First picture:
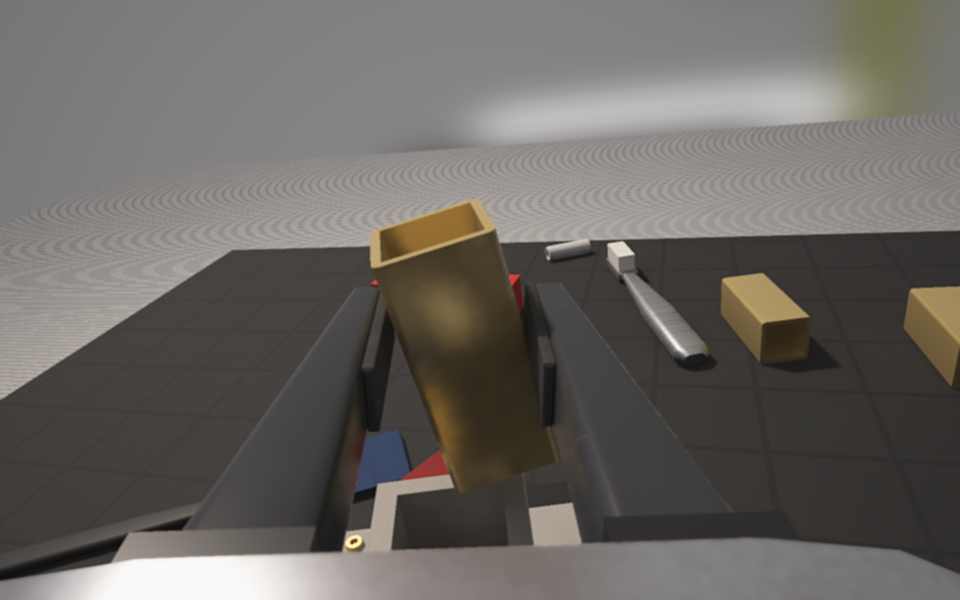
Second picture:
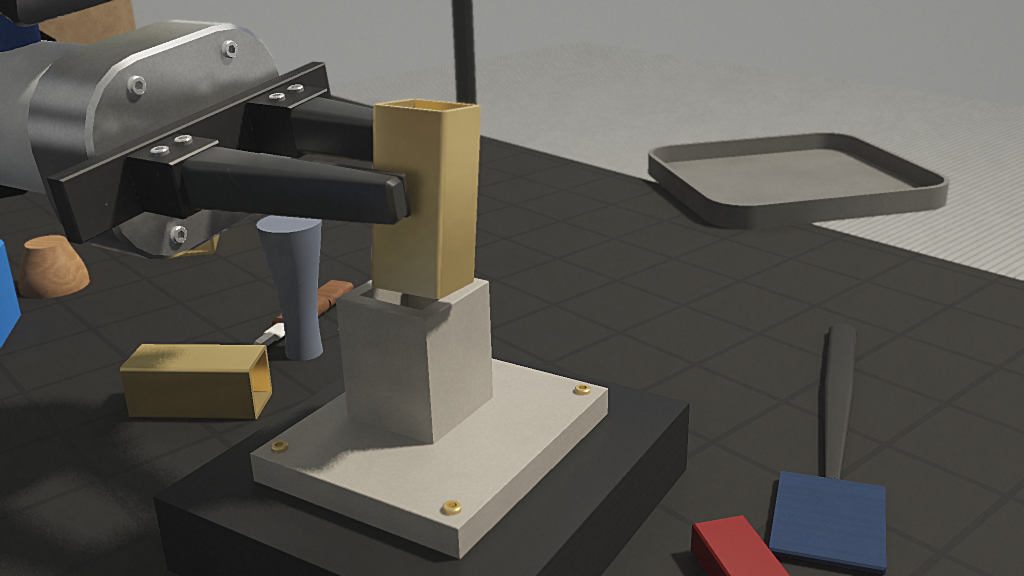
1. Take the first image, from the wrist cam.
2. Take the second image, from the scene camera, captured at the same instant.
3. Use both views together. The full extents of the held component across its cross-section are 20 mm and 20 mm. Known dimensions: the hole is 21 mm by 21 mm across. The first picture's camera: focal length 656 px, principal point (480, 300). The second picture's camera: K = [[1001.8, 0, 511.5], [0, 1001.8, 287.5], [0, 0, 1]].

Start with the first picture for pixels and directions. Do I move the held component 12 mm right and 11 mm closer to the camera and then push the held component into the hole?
No. That move goes the wrong way. Swing the held component's back end 7.8 degrees right, pivoting on its lower end. Turn it 7.1 degrees clockwise, as seen from its back end. Move the held component 12 mm left and 11 mm closer to the camera. Then guide it straight in.
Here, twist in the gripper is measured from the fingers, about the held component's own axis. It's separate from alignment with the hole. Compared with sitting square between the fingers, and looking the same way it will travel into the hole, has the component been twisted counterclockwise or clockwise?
counterclockwise
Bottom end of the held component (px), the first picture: (498, 444)
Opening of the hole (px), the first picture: (449, 527)
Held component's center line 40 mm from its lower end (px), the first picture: (438, 259)
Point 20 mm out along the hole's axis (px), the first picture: (431, 439)
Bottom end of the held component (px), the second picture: (423, 283)
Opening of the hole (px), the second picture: (413, 289)
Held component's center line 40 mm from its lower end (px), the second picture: (427, 126)
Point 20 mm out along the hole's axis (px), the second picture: (408, 219)
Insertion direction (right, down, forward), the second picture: [0.03, 0.92, 0.39]
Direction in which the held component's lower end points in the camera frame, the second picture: [-0.05, 0.96, 0.28]
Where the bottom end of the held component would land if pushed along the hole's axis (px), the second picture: (425, 311)
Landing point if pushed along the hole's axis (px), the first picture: (503, 476)
